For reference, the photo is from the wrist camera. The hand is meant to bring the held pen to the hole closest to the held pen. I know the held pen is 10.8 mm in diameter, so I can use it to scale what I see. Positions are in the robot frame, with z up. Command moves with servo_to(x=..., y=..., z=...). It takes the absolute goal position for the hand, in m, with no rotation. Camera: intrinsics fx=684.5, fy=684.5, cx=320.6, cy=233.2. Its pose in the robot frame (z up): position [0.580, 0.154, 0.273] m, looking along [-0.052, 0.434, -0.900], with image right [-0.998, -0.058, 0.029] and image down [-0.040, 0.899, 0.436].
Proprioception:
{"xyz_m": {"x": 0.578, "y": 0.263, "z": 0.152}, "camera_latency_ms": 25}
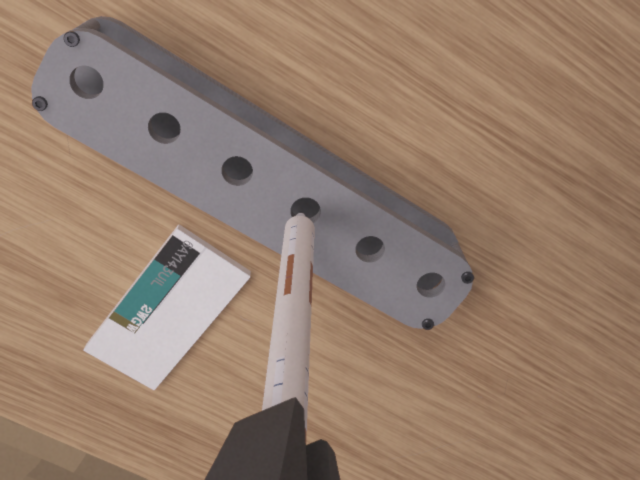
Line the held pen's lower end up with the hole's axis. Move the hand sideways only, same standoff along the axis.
servo_to(x=0.576, y=0.262, z=0.152)
